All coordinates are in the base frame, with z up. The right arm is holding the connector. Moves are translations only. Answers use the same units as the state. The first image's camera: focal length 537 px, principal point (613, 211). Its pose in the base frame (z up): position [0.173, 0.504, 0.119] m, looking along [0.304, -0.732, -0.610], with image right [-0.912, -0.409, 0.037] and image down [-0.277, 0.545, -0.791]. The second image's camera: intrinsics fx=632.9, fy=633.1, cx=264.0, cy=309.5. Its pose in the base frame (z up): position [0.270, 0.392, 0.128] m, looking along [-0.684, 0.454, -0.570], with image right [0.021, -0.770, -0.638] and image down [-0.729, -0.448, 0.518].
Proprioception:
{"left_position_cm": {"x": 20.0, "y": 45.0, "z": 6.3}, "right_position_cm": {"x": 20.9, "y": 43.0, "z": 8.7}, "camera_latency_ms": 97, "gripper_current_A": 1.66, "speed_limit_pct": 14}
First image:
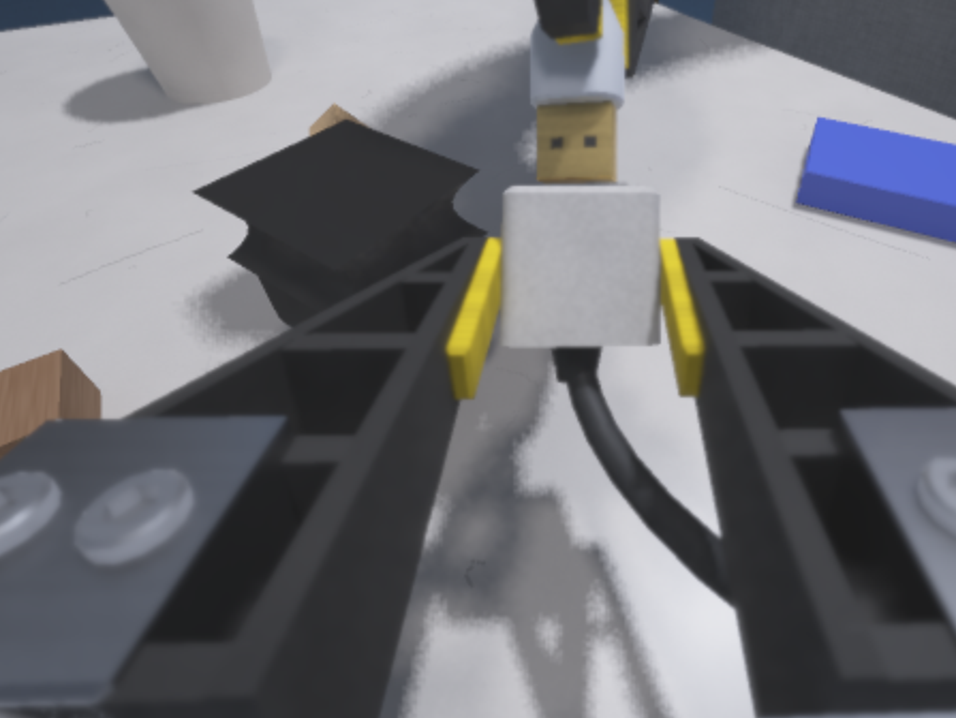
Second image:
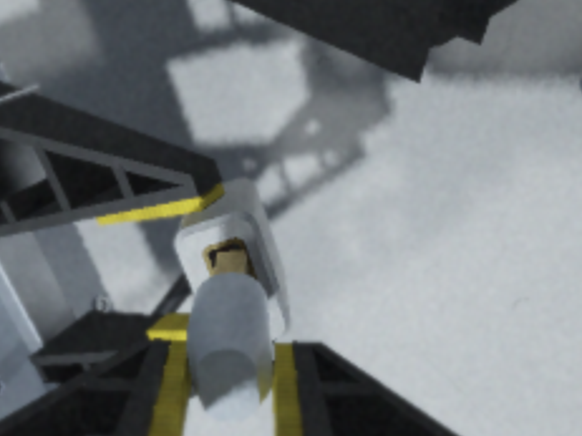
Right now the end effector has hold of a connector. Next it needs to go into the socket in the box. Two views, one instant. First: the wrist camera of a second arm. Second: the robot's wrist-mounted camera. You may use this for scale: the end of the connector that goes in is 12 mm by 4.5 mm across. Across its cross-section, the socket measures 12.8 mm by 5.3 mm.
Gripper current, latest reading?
1.66 A
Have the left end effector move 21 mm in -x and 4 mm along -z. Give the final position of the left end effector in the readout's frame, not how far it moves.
{"x": 17.9, "y": 45.0, "z": 5.9}
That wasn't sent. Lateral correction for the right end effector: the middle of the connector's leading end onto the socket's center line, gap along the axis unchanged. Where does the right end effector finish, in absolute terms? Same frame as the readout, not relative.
{"x": 20.9, "y": 43.0, "z": 8.7}
